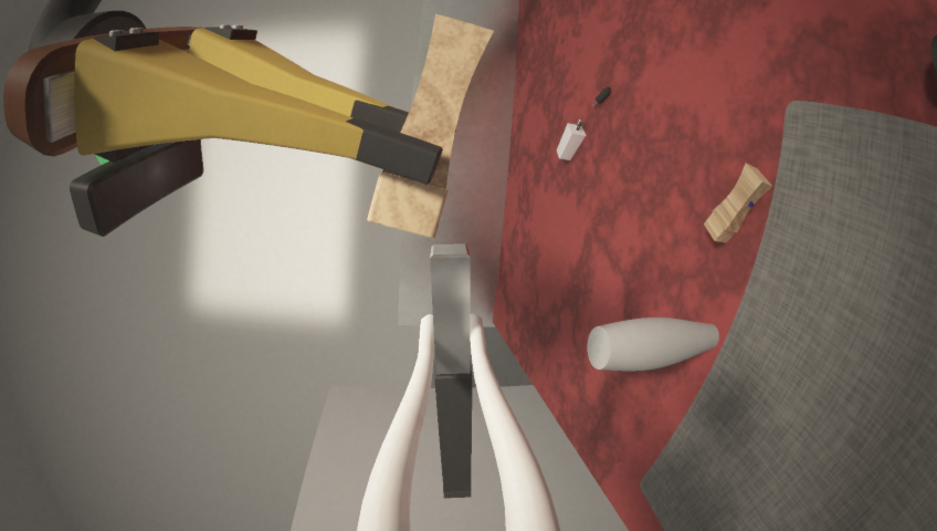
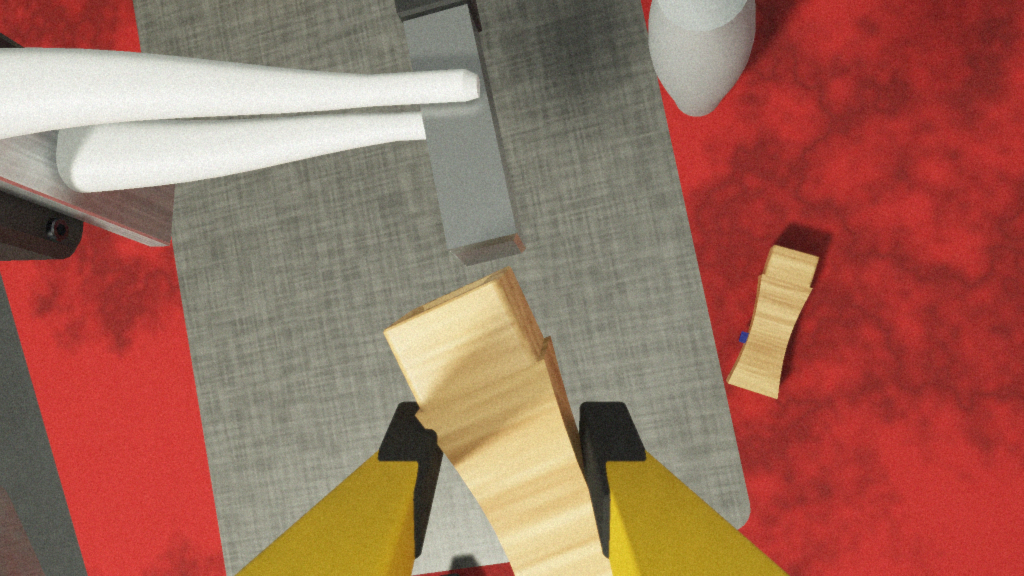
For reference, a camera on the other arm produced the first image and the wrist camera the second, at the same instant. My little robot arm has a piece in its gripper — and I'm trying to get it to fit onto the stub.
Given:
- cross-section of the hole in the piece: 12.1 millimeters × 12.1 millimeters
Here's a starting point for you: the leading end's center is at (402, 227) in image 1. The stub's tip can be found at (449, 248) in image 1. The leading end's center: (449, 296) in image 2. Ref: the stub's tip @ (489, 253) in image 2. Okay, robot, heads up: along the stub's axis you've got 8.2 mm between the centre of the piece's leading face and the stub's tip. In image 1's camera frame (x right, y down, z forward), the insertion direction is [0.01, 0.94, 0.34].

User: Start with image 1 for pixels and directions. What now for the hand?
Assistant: Swing the piece's rear end 18° to the left and 11° nearer to the camera, pivoting on its leading end. Turn it 3° clockwise, as seen from its rear end. Move the piece 13.4 mm to the right and 4.6 mm further from the camera. Then push it straight on.

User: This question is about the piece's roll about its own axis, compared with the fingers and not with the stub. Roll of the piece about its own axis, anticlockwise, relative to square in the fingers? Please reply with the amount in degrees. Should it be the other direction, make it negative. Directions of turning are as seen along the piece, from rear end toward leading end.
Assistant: +7
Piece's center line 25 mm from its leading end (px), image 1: (426, 141)
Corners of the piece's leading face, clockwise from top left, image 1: (366, 221), (374, 218), (431, 233), (435, 239)
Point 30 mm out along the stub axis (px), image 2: (526, 433)
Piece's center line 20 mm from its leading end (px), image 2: (507, 416)
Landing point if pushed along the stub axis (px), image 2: (439, 243)
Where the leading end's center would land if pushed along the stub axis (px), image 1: (403, 256)
